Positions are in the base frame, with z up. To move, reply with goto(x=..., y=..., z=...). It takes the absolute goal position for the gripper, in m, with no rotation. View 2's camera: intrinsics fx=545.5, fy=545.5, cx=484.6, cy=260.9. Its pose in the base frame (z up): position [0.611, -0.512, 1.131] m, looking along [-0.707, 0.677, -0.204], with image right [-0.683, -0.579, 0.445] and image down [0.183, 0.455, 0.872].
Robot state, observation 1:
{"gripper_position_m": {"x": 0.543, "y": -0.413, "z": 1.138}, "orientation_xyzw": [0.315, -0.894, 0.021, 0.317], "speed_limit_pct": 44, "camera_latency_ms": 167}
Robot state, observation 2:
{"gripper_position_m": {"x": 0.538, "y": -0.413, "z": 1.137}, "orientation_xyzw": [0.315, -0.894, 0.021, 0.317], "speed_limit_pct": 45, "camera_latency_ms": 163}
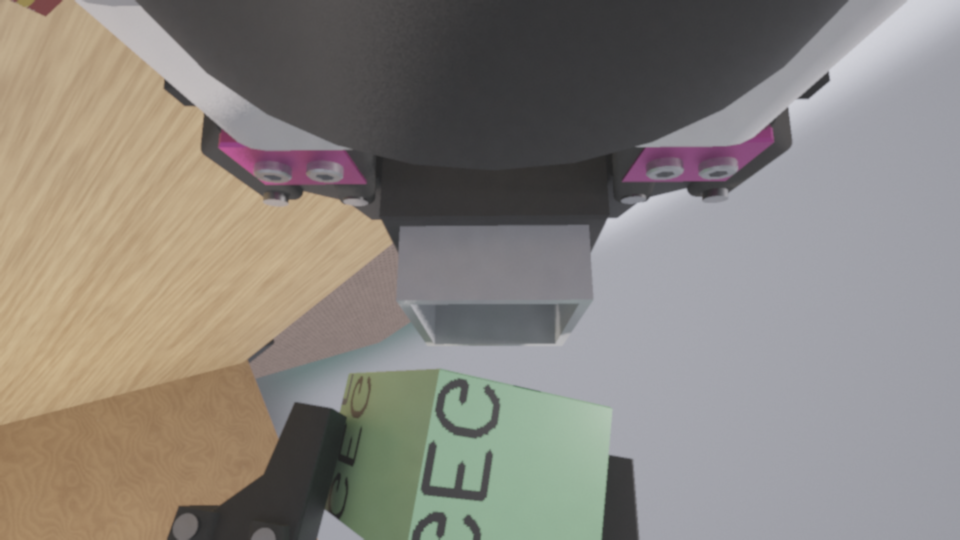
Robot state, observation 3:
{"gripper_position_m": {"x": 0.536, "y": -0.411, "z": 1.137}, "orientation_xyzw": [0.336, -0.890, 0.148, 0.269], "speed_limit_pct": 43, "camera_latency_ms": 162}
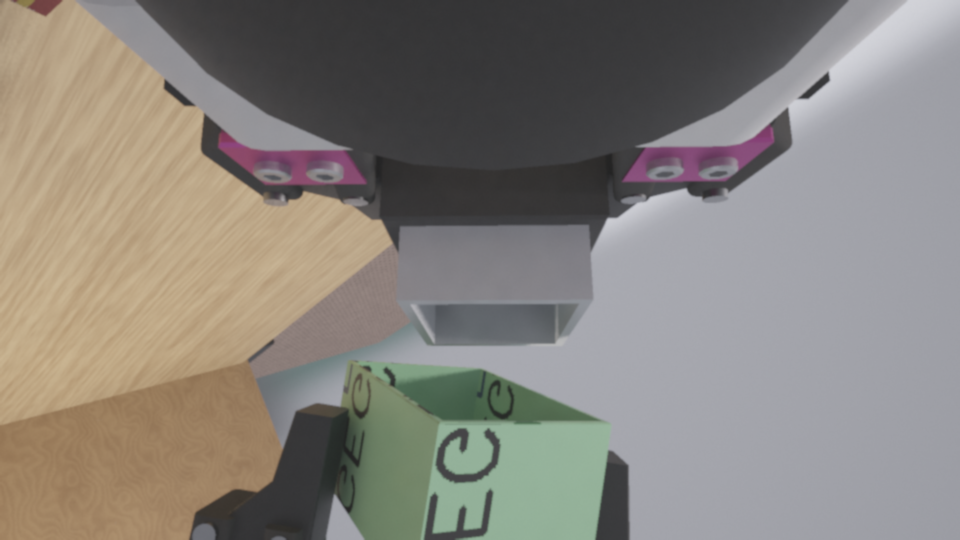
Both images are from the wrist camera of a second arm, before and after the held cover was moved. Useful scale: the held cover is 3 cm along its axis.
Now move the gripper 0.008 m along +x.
goto(x=0.544, y=-0.411, z=1.137)

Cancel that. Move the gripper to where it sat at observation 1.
goto(x=0.543, y=-0.413, z=1.138)
